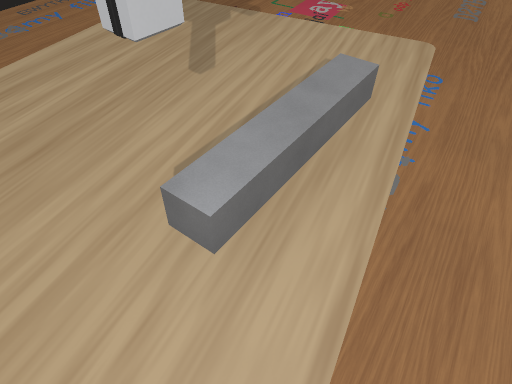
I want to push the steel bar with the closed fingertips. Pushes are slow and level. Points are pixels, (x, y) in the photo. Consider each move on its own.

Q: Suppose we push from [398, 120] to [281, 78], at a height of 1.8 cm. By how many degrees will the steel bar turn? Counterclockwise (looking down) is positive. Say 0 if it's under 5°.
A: 32

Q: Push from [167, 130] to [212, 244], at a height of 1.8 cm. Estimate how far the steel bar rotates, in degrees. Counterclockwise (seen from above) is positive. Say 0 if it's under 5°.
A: 19

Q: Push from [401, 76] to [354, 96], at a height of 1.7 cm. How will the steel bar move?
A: It slides along with almost no turn.

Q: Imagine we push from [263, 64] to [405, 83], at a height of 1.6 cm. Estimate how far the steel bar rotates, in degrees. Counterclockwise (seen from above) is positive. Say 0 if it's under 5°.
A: -25

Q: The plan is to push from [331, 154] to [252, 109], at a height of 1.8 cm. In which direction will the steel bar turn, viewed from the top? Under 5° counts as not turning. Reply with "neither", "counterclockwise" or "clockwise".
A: clockwise

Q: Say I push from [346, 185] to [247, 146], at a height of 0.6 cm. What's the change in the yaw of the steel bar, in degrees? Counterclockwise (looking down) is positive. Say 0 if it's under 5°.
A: -23

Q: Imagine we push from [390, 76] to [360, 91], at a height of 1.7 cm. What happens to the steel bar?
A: It slides along with almost no turn.

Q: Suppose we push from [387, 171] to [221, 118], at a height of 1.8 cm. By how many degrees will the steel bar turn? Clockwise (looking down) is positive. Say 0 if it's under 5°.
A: 33
